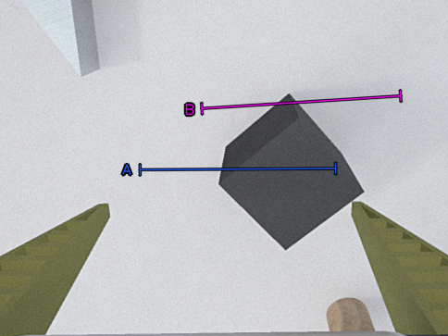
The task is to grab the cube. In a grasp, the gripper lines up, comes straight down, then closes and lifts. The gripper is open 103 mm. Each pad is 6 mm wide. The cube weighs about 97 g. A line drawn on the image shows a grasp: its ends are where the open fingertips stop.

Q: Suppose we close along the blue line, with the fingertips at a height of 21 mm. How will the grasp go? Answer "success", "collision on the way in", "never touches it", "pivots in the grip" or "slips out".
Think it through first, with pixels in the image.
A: Open fingertips: [140, 169] and [335, 168]
Way in: a finger hits the cube at [347, 185].
Answer: collision on the way in
